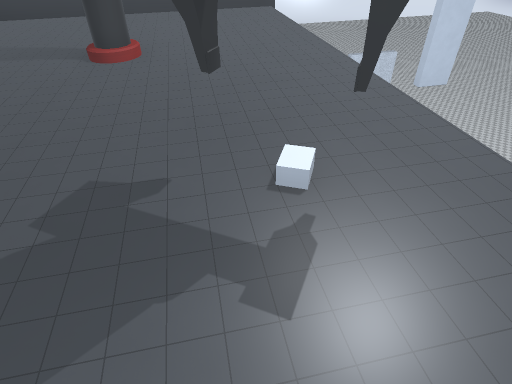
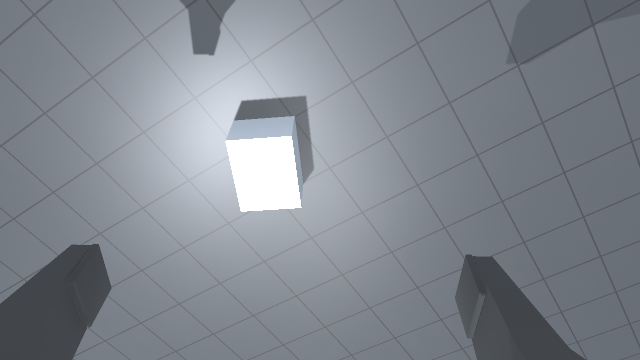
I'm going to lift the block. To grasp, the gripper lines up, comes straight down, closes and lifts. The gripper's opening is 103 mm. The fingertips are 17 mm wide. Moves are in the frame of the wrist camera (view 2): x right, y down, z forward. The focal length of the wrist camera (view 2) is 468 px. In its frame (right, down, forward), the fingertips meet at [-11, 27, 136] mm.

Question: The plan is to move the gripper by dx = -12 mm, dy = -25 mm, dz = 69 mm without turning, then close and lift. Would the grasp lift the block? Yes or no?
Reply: Yes

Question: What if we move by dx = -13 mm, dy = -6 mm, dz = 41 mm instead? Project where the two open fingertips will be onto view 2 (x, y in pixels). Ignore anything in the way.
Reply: [120, 230] and [392, 238]

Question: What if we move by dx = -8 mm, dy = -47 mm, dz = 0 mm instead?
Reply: [78, 105] and [431, 115]

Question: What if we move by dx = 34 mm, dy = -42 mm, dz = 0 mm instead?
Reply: [222, 121] and [576, 131]

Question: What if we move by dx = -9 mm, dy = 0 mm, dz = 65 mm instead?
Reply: [153, 238] and [393, 245]

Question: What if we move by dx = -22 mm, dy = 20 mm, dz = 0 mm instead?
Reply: [29, 334] and [383, 344]

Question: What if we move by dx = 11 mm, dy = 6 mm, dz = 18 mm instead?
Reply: [164, 273] and [477, 282]

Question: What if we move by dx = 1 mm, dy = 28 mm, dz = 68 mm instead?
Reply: [180, 301] and [416, 308]
